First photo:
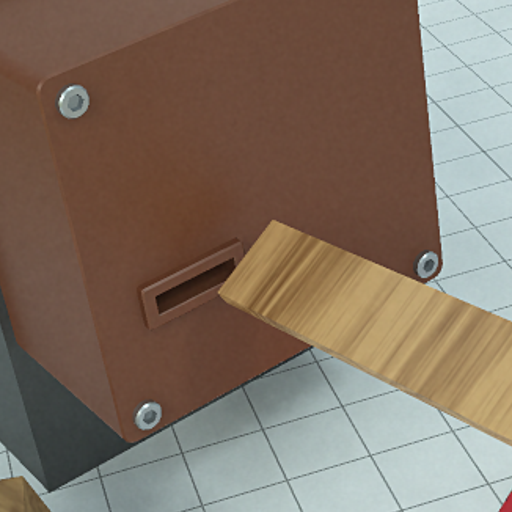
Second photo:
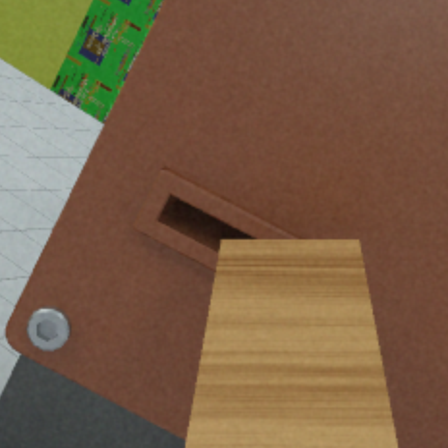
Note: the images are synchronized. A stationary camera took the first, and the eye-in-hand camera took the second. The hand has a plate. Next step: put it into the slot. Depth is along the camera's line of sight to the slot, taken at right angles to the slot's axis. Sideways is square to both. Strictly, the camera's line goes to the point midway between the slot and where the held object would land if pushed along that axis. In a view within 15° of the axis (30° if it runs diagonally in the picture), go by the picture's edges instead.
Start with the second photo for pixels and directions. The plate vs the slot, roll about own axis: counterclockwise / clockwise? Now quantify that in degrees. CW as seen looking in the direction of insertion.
Counterclockwise, 27°

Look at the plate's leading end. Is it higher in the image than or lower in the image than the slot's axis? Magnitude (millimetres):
0 mm

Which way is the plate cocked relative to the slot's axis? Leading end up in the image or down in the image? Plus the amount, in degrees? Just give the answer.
Up, 3°

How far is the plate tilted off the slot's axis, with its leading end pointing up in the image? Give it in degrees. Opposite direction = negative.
+3

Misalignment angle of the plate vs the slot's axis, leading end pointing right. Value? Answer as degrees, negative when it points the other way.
-6

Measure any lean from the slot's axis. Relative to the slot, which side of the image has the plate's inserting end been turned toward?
Left
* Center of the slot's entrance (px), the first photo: (197, 286)
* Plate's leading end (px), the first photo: (248, 260)
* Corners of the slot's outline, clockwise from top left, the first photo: (156, 297), (234, 257), (237, 275), (159, 315)
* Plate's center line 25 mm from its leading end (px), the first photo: (346, 305)
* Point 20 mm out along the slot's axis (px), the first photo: (260, 328)
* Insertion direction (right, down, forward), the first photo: [-0.55, -0.35, 0.76]
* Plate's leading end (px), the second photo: (290, 252)
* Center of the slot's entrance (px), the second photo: (223, 239)
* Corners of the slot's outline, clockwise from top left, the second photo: (169, 194), (290, 257), (276, 283), (156, 221)
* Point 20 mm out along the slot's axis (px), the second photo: (197, 277)
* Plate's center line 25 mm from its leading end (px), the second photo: (290, 317)
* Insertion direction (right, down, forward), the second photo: [0.10, -0.13, 0.99]
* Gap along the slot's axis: 6 mm
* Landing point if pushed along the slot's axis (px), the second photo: (294, 241)
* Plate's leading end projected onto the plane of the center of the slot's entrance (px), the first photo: (230, 249)
